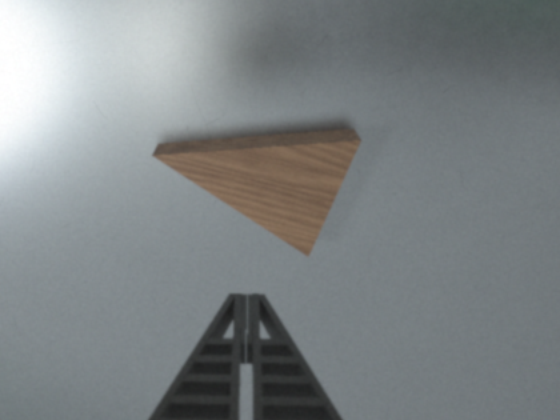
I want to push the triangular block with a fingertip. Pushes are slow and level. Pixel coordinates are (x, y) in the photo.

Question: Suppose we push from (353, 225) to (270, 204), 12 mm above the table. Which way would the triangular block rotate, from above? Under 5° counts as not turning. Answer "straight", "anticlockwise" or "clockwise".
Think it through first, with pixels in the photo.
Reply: In the photo, it goes mostly left.
The center of mass is at (273, 180).
The push's line passes below the center of mass.
Pushing left, below the center of mass, turns it clockwise.
Answer: clockwise
